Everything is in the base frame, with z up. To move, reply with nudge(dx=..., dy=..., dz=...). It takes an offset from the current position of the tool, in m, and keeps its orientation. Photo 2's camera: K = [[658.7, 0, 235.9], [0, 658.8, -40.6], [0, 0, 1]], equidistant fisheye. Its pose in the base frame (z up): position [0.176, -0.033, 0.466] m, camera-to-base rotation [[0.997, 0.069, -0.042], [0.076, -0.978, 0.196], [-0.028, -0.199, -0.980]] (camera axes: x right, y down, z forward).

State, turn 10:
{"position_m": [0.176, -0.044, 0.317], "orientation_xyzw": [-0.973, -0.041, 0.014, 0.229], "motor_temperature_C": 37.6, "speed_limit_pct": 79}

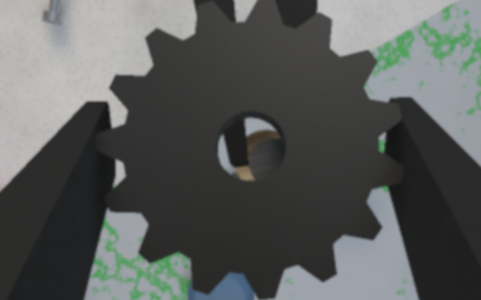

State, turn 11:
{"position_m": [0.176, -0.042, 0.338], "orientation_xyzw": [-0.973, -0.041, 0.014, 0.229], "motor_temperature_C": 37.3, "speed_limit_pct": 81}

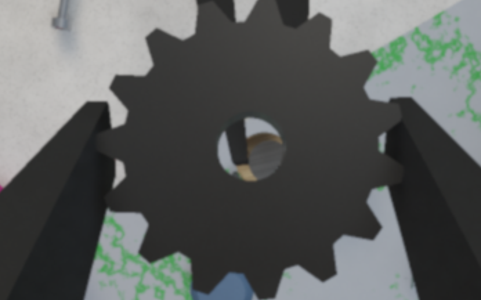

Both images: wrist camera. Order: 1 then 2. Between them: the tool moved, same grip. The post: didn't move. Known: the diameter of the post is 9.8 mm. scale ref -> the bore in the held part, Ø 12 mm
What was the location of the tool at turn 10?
[0.176, -0.044, 0.317]
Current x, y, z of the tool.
[0.176, -0.042, 0.338]
